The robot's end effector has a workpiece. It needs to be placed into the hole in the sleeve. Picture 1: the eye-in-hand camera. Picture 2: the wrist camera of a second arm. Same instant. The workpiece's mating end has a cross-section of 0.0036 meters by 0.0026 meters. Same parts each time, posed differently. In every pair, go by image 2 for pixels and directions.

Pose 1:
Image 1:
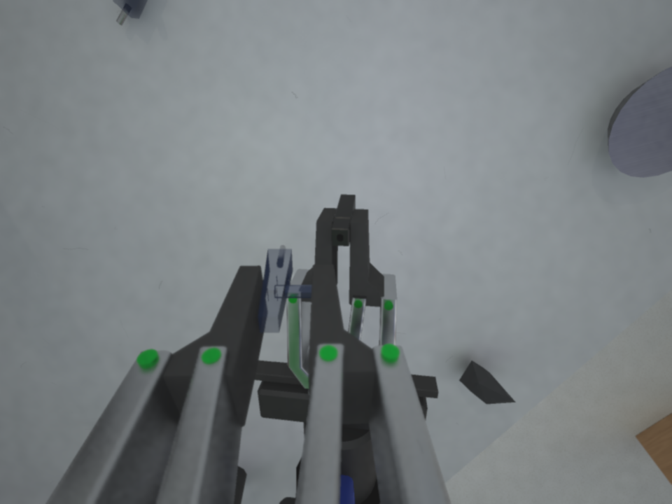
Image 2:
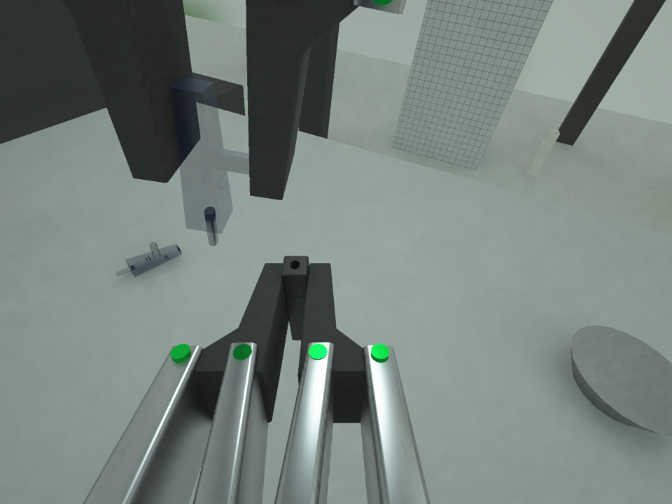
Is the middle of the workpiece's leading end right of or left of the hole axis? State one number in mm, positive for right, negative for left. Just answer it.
-22.9

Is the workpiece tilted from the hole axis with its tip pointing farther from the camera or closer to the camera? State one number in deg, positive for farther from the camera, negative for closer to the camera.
3.3

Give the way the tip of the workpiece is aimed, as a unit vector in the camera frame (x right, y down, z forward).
[-0.16, 0.71, 0.68]

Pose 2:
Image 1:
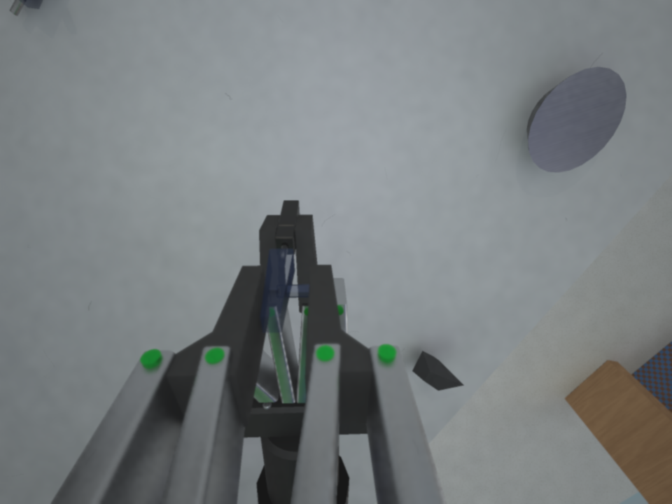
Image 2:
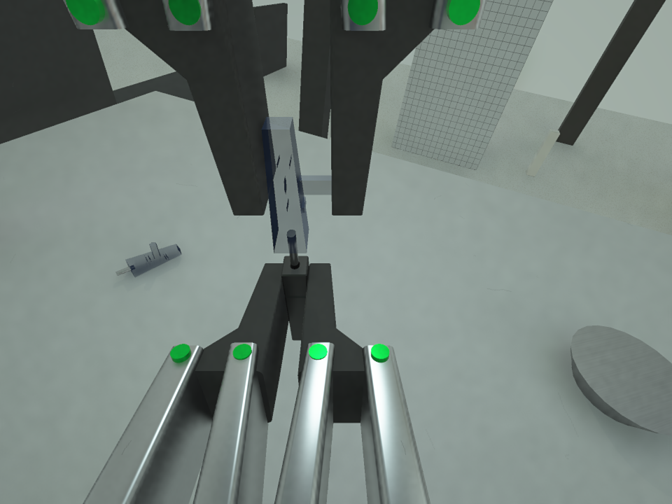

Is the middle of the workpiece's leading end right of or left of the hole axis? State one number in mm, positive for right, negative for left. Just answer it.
0.0

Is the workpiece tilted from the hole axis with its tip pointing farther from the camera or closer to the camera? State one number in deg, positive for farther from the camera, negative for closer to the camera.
0.0

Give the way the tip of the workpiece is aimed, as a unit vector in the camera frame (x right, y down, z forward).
[0.00, 0.73, 0.69]

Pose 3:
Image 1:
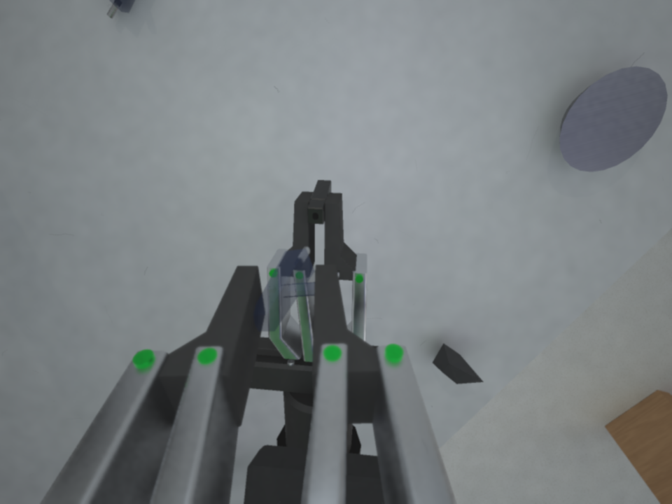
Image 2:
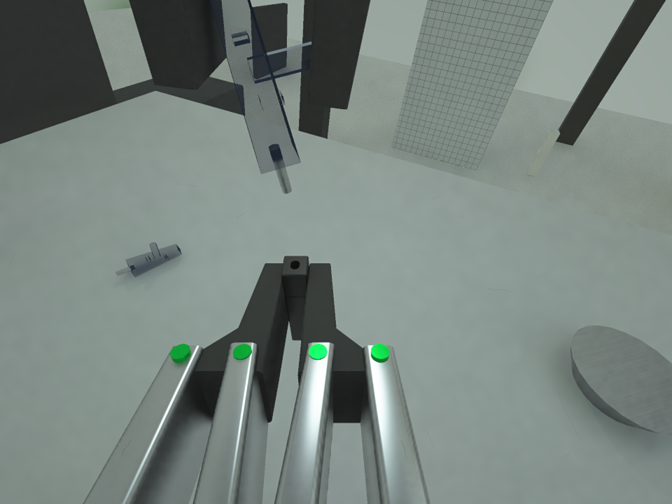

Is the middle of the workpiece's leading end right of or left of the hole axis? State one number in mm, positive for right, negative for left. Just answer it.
0.3

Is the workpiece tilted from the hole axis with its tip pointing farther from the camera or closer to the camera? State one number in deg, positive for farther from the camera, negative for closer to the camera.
-1.9

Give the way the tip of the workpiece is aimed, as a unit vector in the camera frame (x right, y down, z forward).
[0.16, 0.72, 0.68]

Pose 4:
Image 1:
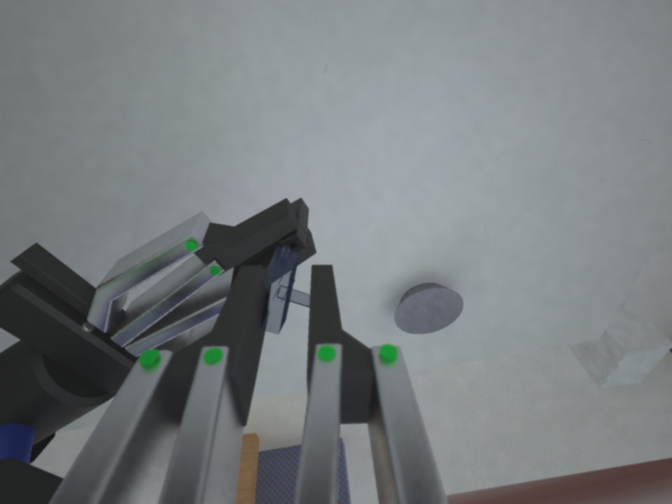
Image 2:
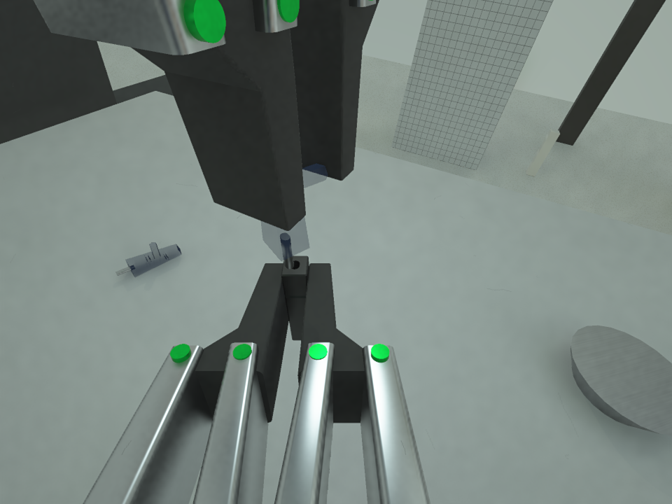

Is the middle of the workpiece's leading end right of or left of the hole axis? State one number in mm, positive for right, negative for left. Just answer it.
-1.9

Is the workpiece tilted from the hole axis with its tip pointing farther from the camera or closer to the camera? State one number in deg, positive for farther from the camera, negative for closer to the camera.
0.0

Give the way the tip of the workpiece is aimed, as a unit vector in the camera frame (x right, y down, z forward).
[0.00, 0.73, 0.69]

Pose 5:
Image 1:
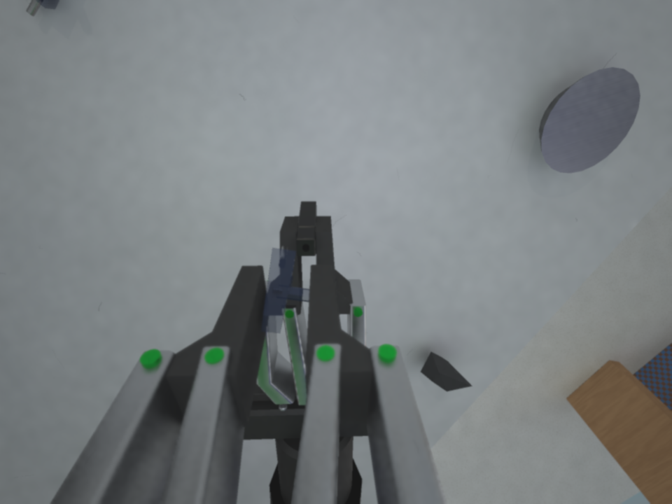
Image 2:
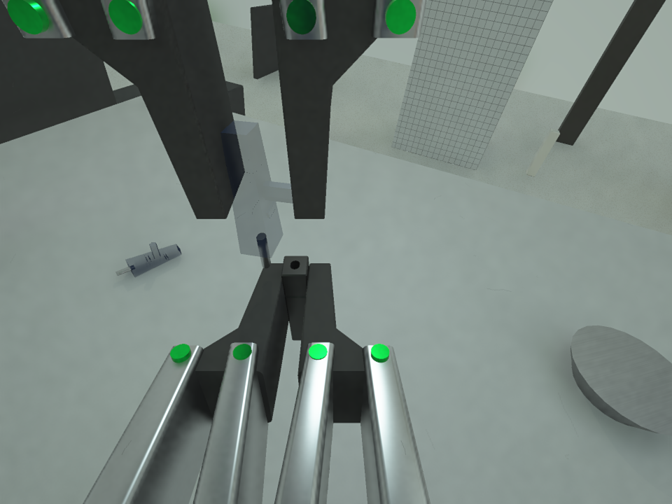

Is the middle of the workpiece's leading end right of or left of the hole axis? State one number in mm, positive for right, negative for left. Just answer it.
-9.1

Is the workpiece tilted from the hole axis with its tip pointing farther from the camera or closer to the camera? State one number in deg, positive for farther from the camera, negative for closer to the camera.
-0.5

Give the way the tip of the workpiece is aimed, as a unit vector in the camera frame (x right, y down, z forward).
[-0.01, 0.73, 0.68]

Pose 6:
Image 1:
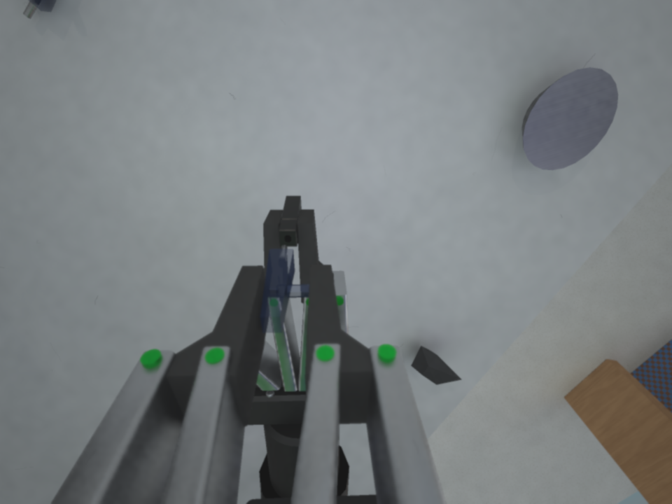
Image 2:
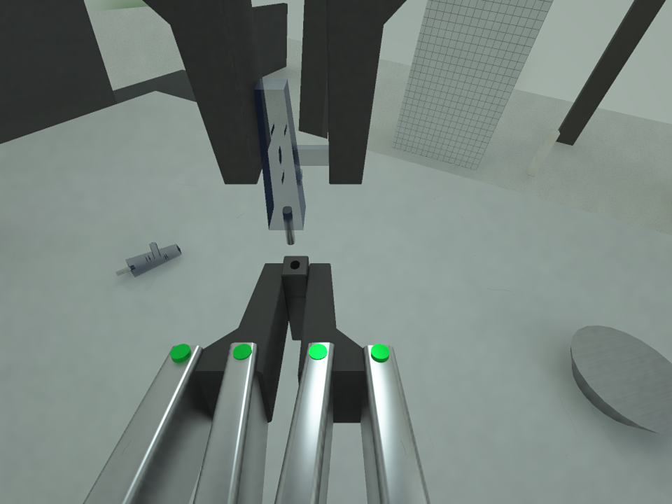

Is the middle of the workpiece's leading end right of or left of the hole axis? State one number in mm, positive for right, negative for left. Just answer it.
-0.3

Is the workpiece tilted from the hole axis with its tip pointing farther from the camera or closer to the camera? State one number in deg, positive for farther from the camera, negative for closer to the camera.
0.0

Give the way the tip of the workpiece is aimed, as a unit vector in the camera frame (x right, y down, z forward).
[0.00, 0.73, 0.69]
